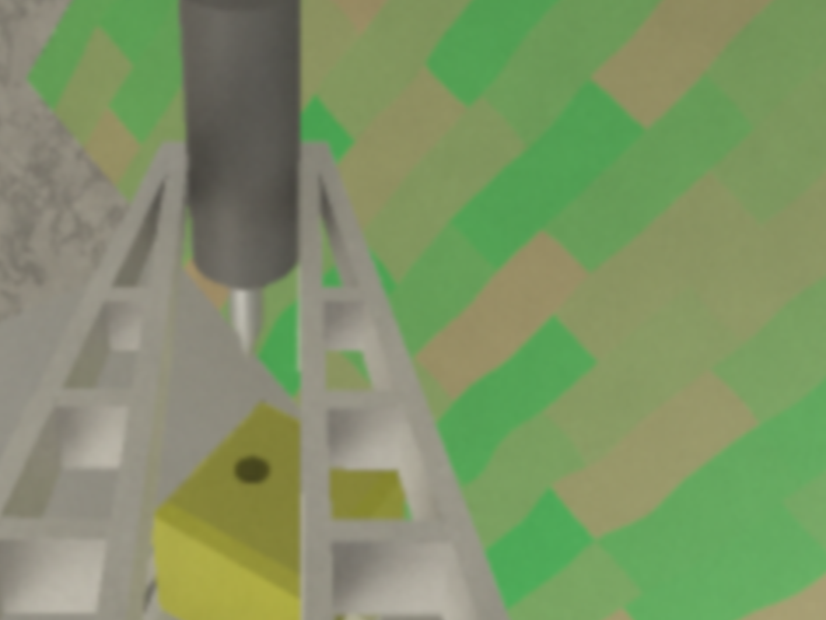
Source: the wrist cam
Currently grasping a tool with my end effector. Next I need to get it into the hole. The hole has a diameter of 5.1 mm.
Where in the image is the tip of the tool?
(248, 356)
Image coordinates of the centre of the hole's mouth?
(252, 469)
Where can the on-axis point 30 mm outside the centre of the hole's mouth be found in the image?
(248, 303)
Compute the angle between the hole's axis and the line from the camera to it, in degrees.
42
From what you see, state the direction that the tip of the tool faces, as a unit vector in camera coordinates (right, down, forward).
[0.01, 0.82, 0.57]
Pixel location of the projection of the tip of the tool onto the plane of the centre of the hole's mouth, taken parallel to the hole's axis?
(251, 488)
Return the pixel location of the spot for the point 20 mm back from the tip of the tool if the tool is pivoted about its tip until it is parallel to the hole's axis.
(245, 229)
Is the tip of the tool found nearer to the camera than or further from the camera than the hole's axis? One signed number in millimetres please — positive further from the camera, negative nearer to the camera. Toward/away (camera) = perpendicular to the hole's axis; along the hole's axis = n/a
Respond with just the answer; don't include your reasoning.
-3.4
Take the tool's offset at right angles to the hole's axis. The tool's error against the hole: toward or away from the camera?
Toward
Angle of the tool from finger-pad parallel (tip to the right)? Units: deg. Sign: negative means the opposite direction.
0
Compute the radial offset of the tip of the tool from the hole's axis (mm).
3.4
